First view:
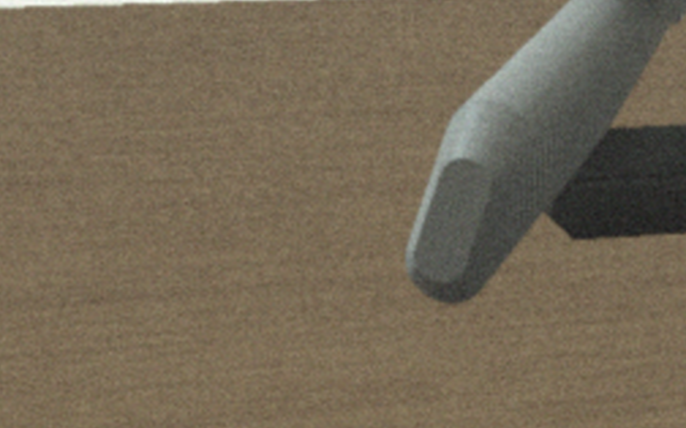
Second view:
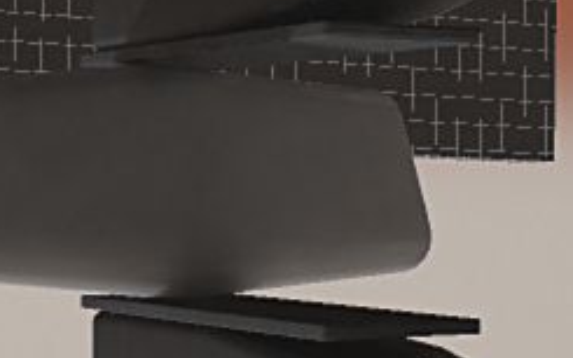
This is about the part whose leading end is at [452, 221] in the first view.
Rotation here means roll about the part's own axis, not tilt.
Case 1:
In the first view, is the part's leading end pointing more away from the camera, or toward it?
toward
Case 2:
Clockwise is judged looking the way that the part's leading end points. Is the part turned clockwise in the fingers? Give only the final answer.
no
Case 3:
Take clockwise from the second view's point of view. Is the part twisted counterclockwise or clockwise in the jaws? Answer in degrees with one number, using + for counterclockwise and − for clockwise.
15.1
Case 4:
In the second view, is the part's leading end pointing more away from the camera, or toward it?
away
